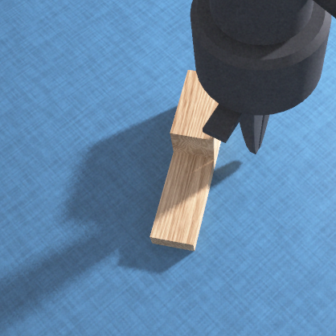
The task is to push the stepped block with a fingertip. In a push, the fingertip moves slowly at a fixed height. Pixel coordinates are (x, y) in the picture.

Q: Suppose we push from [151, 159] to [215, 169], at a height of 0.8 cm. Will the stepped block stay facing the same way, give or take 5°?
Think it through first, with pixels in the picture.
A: In the picture, it goes mostly right.
The center of mass is at [196, 140]. Projected to the push's height, it's at [197, 146].
The push's line passes below the center of mass.
Pushing right, below the center of mass, turns it counterclockwise.
Answer: No
